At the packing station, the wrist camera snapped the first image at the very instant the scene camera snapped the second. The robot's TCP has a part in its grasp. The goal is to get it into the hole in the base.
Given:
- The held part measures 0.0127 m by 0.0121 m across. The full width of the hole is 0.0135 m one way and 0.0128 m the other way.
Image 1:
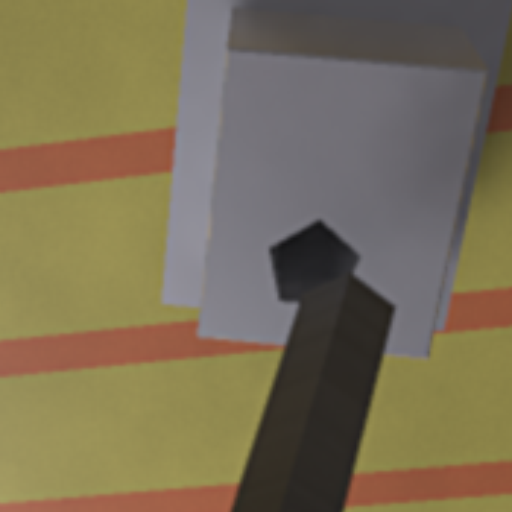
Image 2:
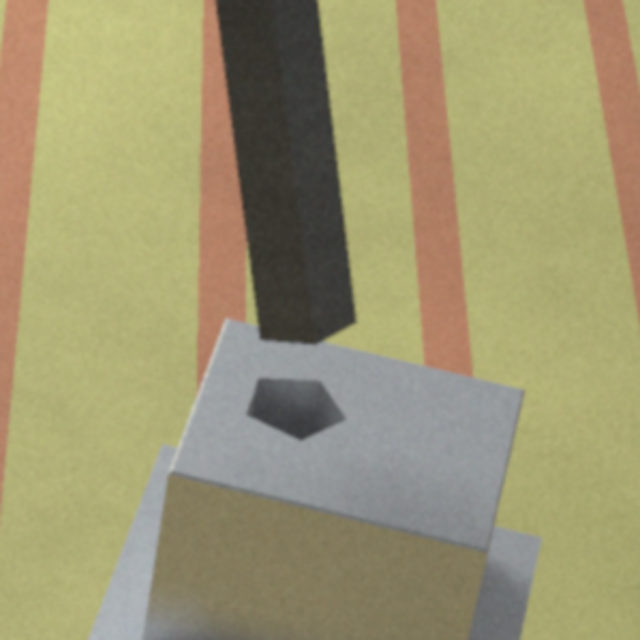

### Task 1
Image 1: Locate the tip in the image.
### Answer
[347, 313]
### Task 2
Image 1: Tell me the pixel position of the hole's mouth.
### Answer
[312, 266]
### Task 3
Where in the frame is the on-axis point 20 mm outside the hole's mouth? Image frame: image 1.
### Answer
[316, 318]
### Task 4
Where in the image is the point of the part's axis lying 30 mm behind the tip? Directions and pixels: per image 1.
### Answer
[303, 464]
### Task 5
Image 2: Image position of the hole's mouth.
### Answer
[294, 406]
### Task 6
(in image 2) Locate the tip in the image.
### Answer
[305, 325]
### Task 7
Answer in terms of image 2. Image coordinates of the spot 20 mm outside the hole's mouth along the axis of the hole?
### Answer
[316, 285]
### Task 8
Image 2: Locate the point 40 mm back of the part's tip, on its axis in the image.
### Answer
[267, 30]
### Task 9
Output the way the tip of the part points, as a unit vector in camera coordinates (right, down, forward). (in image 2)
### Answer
[0.14, 0.93, 0.34]
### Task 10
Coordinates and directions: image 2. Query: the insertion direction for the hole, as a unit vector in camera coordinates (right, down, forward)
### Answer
[-0.10, 0.82, 0.56]
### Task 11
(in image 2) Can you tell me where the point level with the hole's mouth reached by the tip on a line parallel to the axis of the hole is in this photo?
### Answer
[287, 425]
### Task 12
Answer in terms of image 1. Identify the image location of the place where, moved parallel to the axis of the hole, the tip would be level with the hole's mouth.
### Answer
[342, 270]
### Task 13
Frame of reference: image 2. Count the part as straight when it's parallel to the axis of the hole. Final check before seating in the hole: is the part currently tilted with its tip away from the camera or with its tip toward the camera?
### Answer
It is tilted with its tip 12° toward the camera.
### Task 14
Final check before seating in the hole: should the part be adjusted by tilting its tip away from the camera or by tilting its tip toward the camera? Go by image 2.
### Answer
It should be adjusted by tilting its tip 12° away from the camera.
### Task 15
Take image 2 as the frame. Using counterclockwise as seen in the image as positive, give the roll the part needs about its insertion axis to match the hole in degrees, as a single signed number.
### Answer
-4
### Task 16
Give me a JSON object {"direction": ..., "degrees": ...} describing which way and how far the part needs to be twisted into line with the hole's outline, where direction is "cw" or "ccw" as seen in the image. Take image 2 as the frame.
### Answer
{"direction": "cw", "degrees": 4}
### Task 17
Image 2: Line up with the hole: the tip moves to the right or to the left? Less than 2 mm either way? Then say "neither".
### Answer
neither
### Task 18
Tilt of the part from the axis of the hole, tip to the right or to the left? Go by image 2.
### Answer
right
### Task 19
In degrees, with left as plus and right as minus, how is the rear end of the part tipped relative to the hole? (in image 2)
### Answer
+16°
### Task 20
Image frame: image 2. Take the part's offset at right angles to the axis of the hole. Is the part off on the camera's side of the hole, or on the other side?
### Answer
the camera's side
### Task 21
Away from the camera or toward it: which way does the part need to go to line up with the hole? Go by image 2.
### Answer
away
